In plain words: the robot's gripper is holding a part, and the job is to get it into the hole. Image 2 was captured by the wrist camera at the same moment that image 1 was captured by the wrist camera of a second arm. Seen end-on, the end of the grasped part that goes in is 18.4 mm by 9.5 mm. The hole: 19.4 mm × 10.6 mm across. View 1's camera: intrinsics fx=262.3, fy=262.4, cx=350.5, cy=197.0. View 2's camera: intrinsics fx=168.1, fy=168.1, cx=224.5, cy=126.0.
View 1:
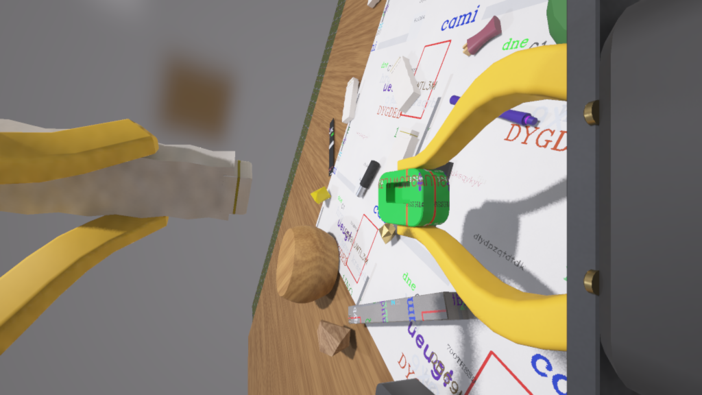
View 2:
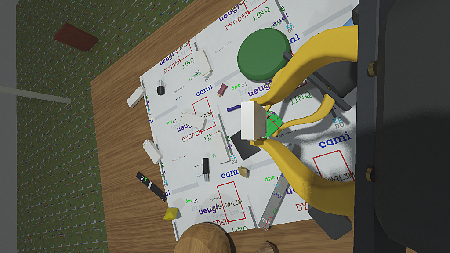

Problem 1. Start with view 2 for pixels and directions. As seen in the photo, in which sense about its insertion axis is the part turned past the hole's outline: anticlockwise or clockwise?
anticlockwise

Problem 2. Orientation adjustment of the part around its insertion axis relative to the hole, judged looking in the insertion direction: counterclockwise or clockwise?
clockwise

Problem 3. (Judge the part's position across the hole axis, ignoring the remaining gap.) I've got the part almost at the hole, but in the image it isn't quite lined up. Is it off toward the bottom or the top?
top

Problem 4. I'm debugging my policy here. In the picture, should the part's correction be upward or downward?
Downward

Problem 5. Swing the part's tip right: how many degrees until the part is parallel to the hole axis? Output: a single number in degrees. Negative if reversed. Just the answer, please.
-3

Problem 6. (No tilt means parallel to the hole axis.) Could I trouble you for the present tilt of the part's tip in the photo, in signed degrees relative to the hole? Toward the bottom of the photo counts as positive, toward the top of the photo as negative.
+3°
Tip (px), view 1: (248, 189)
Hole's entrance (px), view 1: (397, 192)
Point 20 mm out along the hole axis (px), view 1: (362, 192)
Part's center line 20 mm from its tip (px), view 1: (185, 183)
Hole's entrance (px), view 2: (266, 123)
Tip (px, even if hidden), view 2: (262, 123)
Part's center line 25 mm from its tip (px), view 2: (258, 122)
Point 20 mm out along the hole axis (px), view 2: (265, 123)
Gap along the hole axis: 69.1 mm
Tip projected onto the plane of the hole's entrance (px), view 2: (266, 122)
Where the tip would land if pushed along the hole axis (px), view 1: (399, 191)
